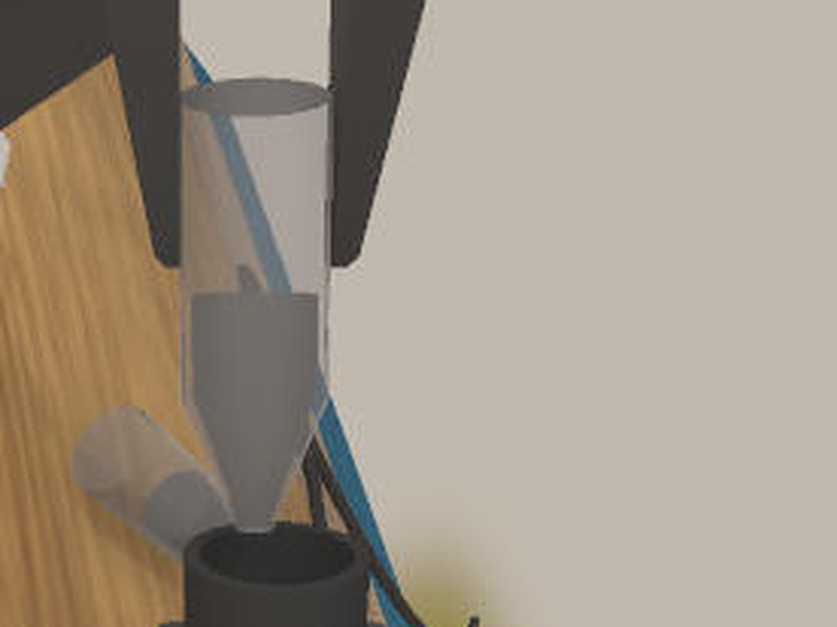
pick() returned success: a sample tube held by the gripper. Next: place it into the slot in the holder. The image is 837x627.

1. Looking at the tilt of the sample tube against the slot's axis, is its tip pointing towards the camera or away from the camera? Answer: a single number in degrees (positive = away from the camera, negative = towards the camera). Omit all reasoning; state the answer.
-10
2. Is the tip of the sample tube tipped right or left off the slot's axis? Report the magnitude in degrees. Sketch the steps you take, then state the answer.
Tip at (254, 529)
50 mm back along its center line: (254, 225)
If it were straight, that would be at (260, 223)
The difference has a component of 6.9 px left
At about 6.37 px/mm, that's 6.9 / 6.37 = 1.1 mm
Its back end leans asin(1.1 / 50) = 1° that way, so its tip points right
=> 1° right
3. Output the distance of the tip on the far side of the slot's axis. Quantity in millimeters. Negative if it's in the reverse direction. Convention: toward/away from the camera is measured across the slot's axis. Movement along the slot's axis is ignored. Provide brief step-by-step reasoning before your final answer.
Tip at (254, 529), slot at (276, 553)
Gap along the axis ≈ 2.2 mm
Pushed straight in, it lands at (254, 541)
Its miss has a component of 10.8 px away from the camera
Scale that way ≈ 2.19 px/mm
Offset = 10.8 / 2.19 = 4.9 mm
=> +4.9
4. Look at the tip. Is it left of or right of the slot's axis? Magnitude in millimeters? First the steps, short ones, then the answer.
Tip at (254, 529), slot at (276, 553)
Gap along the axis ≈ 2.2 mm
Pushed straight in, it lands at (254, 541)
Its miss has a component of 22.6 px left
Scale that way ≈ 5.94 px/mm
Offset = 22.6 / 5.94 = 3.8 mm
=> 3.8 mm left
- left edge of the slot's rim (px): (199, 551)
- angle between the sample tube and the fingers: 11°
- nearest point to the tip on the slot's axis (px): (276, 540)
